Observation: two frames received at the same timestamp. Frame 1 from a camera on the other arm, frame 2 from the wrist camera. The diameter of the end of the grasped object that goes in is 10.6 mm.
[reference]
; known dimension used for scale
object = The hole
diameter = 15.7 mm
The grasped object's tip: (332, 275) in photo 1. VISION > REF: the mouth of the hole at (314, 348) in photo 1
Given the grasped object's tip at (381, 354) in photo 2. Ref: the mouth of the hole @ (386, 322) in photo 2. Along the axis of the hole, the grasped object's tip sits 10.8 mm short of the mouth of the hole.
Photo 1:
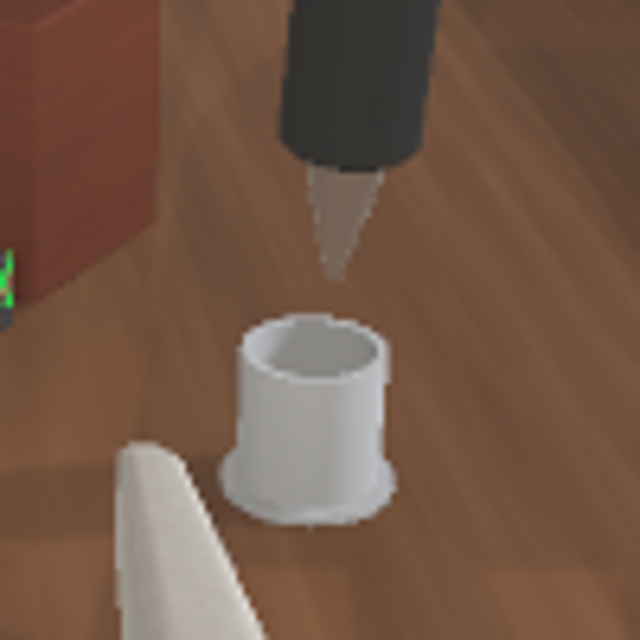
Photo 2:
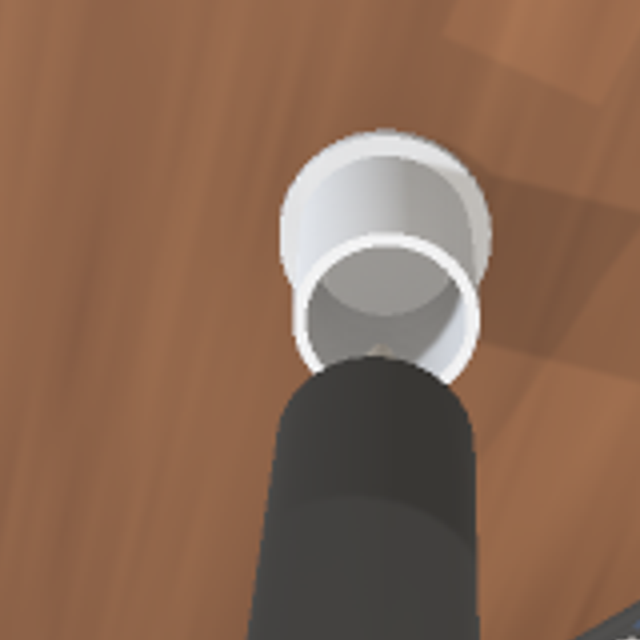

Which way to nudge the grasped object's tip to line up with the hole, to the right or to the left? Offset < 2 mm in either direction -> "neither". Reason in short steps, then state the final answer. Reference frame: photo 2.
Tip at (381, 354), hole at (386, 322)
Gap along the axis ≈ 10.8 mm
Pushed straight in, it lands at (380, 300)
Its miss has a component of 5.6 px to the left
Scale that way ≈ 10.33 px/mm
Offset = 5.6 / 10.33 = 0.5 mm
Answer: neither
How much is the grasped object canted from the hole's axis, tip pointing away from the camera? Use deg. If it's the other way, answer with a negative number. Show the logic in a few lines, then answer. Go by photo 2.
If it were straight, the grasped object would be seen about 28° from end-on
It's seen about 26° from end-on
Its tail end leans 28 - 26 = 2° nearer to the camera, so its tip points further from the camera
Answer: 2
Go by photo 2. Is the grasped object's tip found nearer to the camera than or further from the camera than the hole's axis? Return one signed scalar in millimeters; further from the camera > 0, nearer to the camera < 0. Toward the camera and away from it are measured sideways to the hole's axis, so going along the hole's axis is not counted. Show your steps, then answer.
Photo 2: tip at (381, 354), hole at (386, 322)
Photo 1: tip at (332, 275), hole at (314, 348)
Let g be the gap along the axis, d the offset away from photo 2's camera, and s the offset to the right in photo 2
s ≈ -0.5 mm
In photo 2 it looks 2.9 mm out along the axis: 0.46 g + 0.89 d = 2.9
In photo 1 it looks 8.9 mm out along the axis: 0.89 g + 0.38 d - 0.23 s = 8.9
Solving: g = 10.9 mm, d = -2.4 mm
Answer: -2.4
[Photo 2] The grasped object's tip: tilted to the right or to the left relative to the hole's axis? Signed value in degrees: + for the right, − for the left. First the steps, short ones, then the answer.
Tip at (381, 354)
30 mm back along its center line: (370, 523)
If it were straight, that would be at (382, 538)
The difference has a component of 12.0 px to the left
At about 12.55 px/mm, that's 12.0 / 12.55 = 1.0 mm
Its tail end leans asin(1.0 / 30) = 2° that way, so its tip points to the right
Answer: 2
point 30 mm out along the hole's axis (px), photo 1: (328, 119)
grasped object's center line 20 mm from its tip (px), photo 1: (351, 120)
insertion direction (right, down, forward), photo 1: [0.01, 0.84, 0.55]
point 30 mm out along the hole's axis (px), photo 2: (388, 489)
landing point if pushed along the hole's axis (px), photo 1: (327, 355)
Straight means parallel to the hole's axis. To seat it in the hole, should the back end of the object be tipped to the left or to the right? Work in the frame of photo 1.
left
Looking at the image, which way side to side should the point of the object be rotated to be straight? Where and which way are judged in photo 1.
Right
